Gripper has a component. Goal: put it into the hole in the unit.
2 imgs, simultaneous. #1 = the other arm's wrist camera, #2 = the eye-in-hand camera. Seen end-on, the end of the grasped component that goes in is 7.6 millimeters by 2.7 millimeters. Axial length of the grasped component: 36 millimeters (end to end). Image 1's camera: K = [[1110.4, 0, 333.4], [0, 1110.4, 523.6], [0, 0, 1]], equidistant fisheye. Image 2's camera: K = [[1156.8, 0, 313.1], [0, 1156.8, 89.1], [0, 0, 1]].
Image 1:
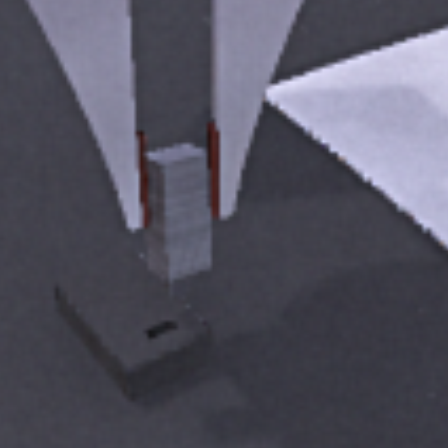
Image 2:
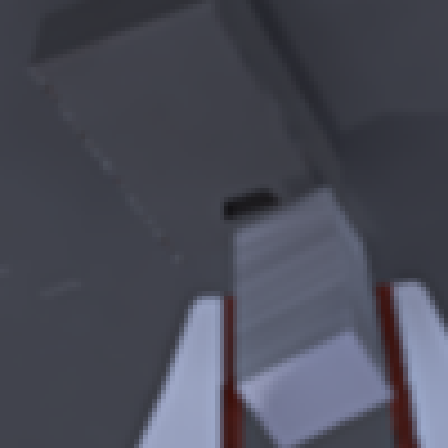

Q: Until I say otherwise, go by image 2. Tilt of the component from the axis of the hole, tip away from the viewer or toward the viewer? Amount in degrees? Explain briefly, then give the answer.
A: If it were straight, the component would be seen about 46° from end-on
It's seen about 29° from end-on
Its tail end leans 46 - 29 = 17° toward the viewer, so its tip points away from the viewer
So: 17° away
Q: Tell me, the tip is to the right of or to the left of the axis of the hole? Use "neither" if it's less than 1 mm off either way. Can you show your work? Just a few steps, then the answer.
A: Tip at [296, 212], hole at [248, 203]
Gap along the axis ≈ 6.8 mm
Pushed straight in, it lands at [295, 175]
Its miss has a component of 46.7 px to the right
Scale that way ≈ 7.57 px/mm
Offset = 46.7 / 7.57 = 6.2 mm
So: Right
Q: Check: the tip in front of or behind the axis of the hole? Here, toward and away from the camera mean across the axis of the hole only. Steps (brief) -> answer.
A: Image 2: tip at [296, 212], hole at [248, 203]
Image 1: tip at [181, 291], hole at [160, 329]
Let g be the gap along the axis, d the offset away from image 2's camera, and s the offset to the right in image 2
s ≈ 6.2 mm
In image 2 it looks 1.0 mm out along the axis: 0.72 g + 0.7 d - 0.02 s = 1.0
In image 1 it looks 8.7 mm out along the axis: 0.71 g - 0.7 d + 0.03 s = 8.7
Solving: g = 6.7 mm, d = -5.3 mm
So: In front
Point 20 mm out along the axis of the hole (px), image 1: [155, 269]
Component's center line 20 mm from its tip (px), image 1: [177, 217]
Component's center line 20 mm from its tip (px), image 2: [305, 300]
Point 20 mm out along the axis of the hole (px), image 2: [246, 323]
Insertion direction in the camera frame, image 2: [-0.03, -0.64, 0.76]
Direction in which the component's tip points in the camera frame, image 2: [-0.07, -0.38, 0.92]
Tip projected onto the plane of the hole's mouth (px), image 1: [182, 311]
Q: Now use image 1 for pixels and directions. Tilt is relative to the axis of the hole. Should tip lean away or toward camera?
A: away
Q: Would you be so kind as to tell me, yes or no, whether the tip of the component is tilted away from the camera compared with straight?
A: No
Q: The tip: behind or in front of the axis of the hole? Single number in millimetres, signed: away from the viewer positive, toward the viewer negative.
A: 5.6
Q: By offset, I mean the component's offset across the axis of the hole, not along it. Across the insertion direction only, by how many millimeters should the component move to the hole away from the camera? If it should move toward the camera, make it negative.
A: -5.6 mm
